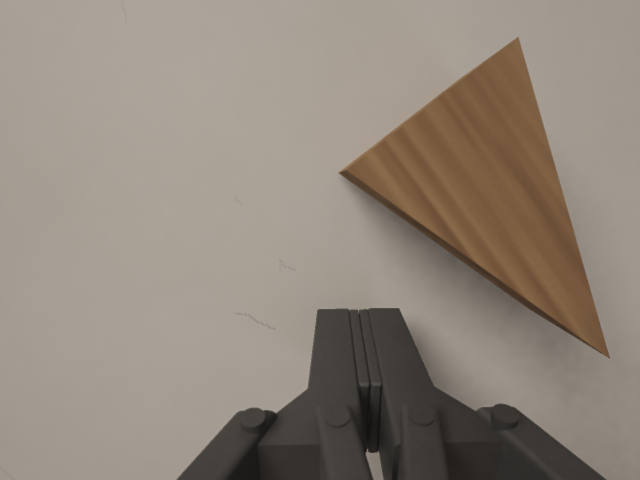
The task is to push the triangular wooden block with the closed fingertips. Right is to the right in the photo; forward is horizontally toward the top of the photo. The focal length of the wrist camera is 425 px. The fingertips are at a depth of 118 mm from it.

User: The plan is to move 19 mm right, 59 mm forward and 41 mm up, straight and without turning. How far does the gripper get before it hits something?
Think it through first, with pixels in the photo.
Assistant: Path of the gripper's tip: [357, 339] to [502, 81]
Height above the table: 6 mm to 48 mm
After 25 mm, a finger hits the triangular wooden block at [440, 240].
Answer: About 25 mm

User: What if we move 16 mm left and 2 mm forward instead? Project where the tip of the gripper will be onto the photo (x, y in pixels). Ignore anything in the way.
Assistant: [298, 332]

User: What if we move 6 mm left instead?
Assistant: [334, 339]

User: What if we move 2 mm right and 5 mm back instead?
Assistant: [363, 355]
